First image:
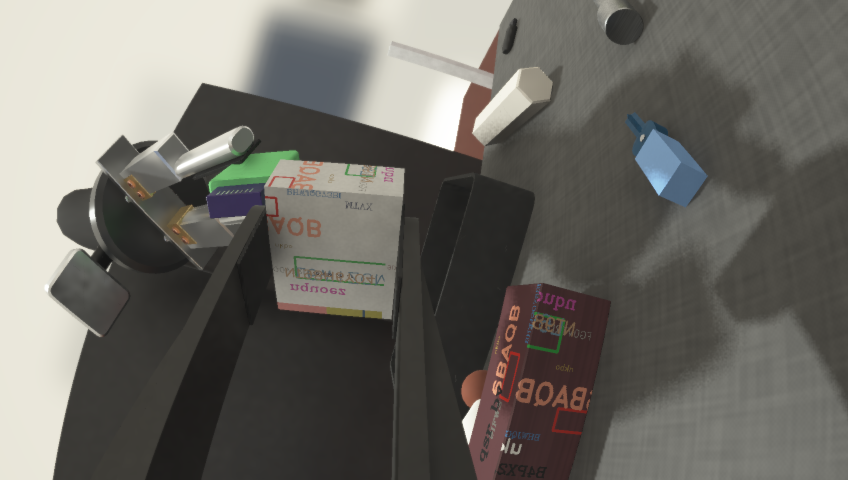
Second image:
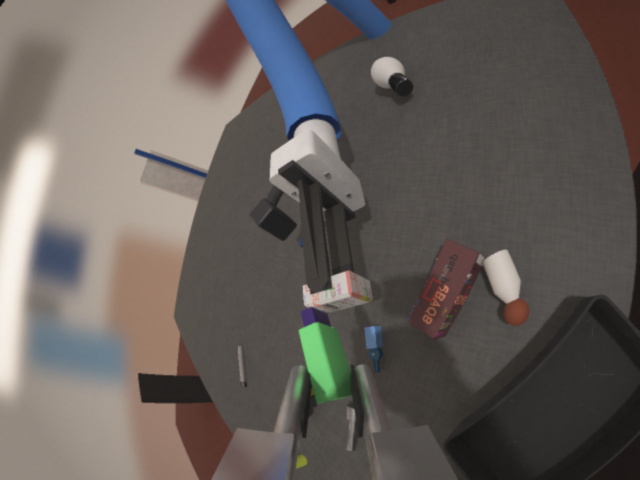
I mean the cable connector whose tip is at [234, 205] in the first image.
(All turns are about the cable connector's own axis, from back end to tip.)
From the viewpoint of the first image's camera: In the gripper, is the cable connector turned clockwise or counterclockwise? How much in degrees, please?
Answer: 29° clockwise

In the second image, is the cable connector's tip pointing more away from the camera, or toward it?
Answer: away

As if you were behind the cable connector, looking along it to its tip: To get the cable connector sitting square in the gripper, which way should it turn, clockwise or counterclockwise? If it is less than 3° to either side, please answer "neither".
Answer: clockwise

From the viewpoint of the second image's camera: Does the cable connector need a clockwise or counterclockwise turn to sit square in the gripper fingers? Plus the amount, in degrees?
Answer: 29° clockwise

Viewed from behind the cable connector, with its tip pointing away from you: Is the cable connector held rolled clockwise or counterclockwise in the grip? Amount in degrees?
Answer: 29° counterclockwise
